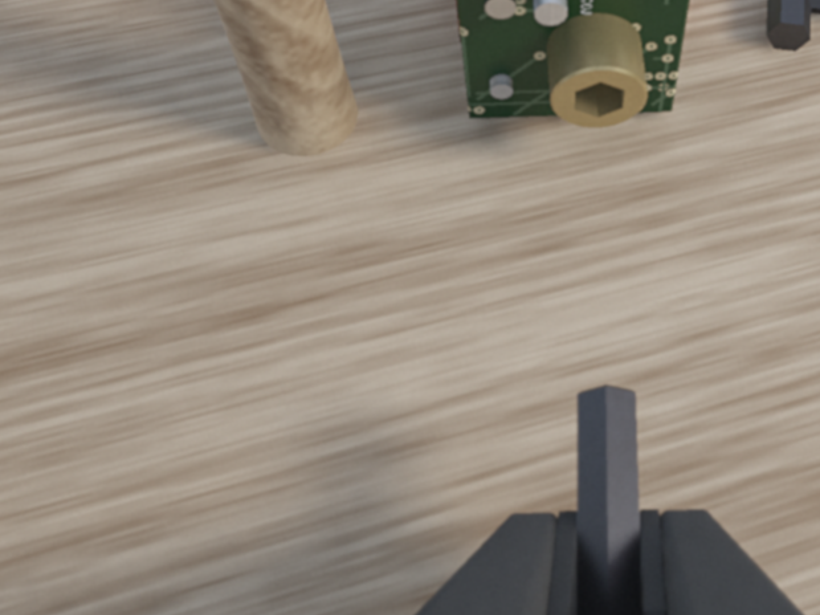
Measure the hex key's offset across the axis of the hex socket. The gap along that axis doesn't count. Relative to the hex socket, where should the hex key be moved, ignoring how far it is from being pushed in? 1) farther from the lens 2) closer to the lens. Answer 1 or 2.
1
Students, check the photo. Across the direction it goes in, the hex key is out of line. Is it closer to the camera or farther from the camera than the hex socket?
Closer
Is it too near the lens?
Yes
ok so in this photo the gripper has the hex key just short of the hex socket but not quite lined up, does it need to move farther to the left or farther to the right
farther to the right
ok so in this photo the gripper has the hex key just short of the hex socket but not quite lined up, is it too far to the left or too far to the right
too far to the left
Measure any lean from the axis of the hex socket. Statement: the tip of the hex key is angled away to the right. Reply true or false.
true
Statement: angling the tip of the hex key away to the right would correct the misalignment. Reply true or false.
false
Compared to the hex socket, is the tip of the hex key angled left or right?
Right.
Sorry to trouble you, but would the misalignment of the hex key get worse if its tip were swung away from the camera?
Yes
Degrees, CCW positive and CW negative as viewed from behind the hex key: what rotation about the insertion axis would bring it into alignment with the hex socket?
-4°
